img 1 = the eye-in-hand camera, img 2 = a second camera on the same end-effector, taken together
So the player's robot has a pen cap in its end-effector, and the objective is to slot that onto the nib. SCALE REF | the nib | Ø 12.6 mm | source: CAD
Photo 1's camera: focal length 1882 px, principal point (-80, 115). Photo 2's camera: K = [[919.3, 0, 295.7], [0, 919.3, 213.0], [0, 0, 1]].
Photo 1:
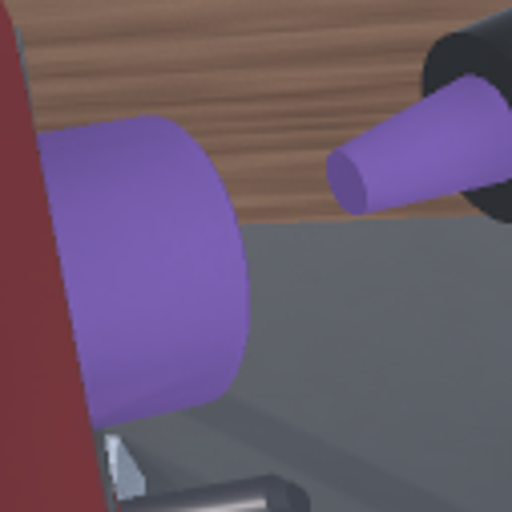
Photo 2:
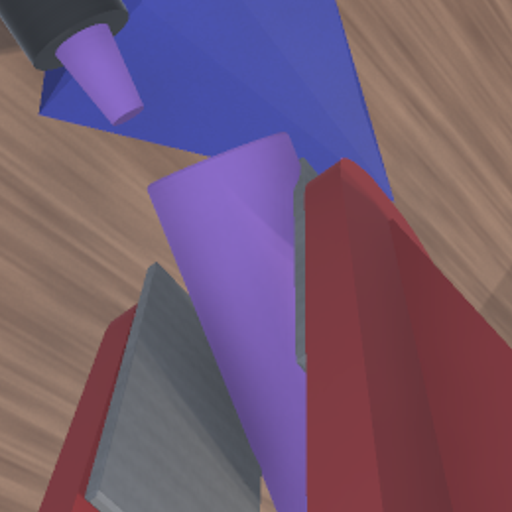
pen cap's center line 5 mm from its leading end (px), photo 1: (96, 274)
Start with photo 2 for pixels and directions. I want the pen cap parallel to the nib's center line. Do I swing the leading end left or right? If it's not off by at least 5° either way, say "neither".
left
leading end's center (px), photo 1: (174, 258)
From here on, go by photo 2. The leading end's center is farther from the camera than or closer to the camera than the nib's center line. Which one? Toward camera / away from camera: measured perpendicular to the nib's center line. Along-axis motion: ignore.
farther
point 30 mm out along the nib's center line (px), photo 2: (279, 361)
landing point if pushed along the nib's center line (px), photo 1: (296, 210)
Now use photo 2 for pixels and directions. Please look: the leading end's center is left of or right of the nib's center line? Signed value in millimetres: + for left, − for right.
-5.6
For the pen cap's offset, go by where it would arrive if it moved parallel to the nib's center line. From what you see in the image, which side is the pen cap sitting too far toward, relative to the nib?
The right
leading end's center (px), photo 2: (217, 159)
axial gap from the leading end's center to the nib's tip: 8.2 mm
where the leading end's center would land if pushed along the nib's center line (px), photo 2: (177, 95)
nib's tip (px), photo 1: (346, 182)
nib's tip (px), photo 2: (128, 116)
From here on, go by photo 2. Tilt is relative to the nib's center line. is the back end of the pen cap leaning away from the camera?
yes
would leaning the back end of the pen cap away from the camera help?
no
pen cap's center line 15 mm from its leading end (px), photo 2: (268, 286)
